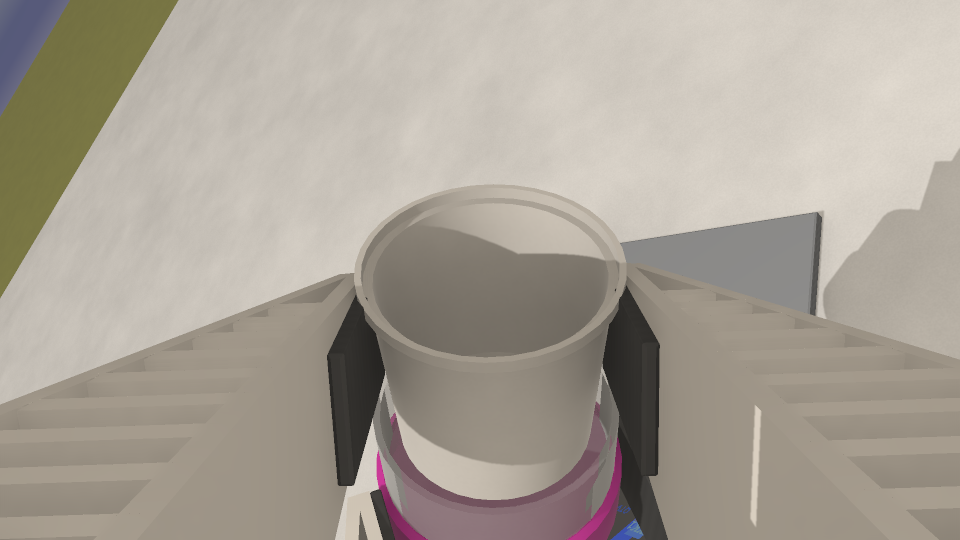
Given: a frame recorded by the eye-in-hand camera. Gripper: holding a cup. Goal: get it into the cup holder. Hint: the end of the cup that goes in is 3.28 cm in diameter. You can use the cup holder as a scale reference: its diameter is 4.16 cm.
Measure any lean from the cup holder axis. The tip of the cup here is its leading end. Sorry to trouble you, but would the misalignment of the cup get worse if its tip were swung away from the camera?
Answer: No
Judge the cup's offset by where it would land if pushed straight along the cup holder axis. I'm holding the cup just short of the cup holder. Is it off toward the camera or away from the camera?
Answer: It's off toward the camera.
